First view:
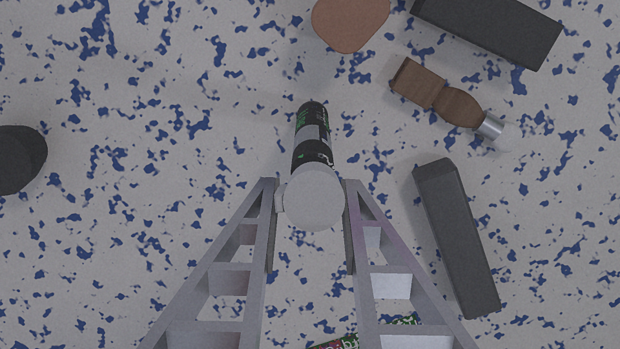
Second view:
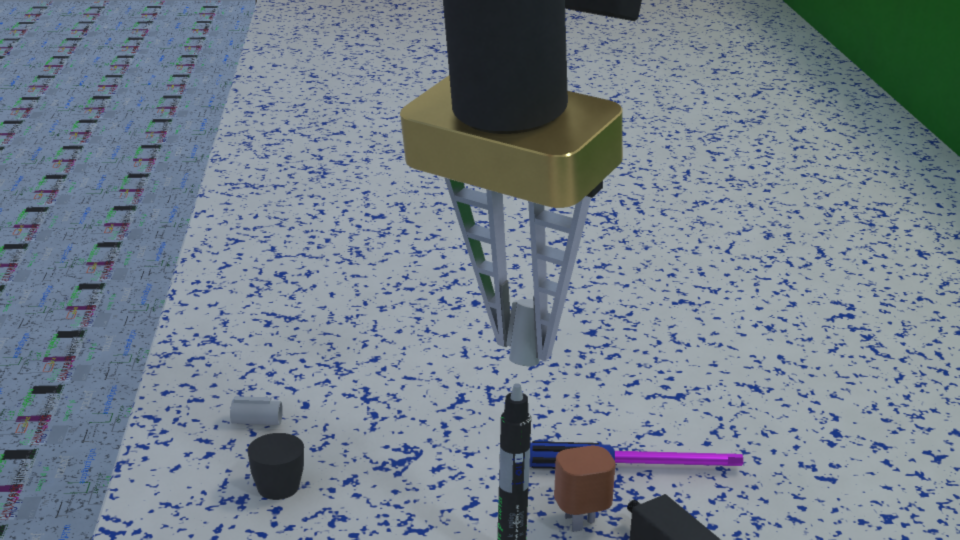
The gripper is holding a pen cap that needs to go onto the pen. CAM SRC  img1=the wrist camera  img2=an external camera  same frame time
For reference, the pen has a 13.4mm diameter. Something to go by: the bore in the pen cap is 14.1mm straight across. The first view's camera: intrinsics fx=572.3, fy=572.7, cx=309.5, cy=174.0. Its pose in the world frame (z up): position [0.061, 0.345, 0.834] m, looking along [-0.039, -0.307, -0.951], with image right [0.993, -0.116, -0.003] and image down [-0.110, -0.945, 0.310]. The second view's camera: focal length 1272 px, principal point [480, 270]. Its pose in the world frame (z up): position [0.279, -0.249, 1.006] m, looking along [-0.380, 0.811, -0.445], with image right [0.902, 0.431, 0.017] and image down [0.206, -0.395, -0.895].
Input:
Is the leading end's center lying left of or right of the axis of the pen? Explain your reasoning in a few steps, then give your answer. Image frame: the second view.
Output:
Leading end at [523, 361], pen at [517, 385]
Gap along the axis ≈ 12.2 mm
Pushed straight on, it lands at [523, 380]
Its miss has a component of 5.8 px right
Scale that way ≈ 1.89 px/mm
Offset = 5.8 / 1.89 = 3.1 mm
So: Right
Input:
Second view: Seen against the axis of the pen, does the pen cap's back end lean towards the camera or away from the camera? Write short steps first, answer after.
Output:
Leading end at [523, 361]
30 mm back along its center line: [531, 307]
If it were straight, that would be at [525, 310]
The difference has a component of 5.2 px away from the camera
At about 0.91 px/mm, that's 5.2 / 0.91 = 5.7 mm
Its back end leans asin(5.7 / 30) = 11° that way, so its leading end points towards the camera
So: Away
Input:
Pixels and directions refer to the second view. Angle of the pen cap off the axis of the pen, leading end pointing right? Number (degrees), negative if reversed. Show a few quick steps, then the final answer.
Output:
Leading end at [523, 361]
30 mm back along its center line: [531, 307]
If it were straight, that would be at [525, 310]
The difference has a component of 6.0 px right
At about 1.93 px/mm, that's 6.0 / 1.93 = 3.1 mm
Its back end leans asin(3.1 / 30) = 6° that way, so its leading end points left
So: -6
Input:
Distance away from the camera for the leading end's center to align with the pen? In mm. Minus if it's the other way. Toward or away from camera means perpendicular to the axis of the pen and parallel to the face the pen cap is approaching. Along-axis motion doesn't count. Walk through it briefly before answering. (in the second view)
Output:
The second view: leading end at [523, 361], pen at [517, 385]
The first view: leading end at [314, 187], pen at [312, 190]
Let g be the gap along the axis, d the offset away from the second view's camera, and s the offset to the right in the second view
s ≈ 3.1 mm
In the second view it looks 12.9 mm out along the axis: 0.85 g + 0.52 d = 12.9
In the first view it looks -1.2 mm out along the axis: 0.34 g - 0.82 d - 0.46 s = -1.2
Solving: g = 12.2 mm, d = 4.8 mm
So: -4.8
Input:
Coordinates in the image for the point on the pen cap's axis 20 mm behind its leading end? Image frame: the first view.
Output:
[314, 195]
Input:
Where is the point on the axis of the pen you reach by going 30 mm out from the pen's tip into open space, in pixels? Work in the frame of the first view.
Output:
[313, 226]
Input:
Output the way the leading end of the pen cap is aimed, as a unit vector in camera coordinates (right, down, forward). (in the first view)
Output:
[0.01, -0.09, 1.00]
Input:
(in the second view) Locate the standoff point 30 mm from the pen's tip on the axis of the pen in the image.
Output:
[518, 335]
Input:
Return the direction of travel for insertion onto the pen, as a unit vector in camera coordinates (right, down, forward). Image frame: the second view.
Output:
[-0.02, 0.90, 0.45]
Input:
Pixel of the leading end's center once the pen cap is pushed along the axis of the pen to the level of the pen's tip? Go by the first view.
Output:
[313, 174]
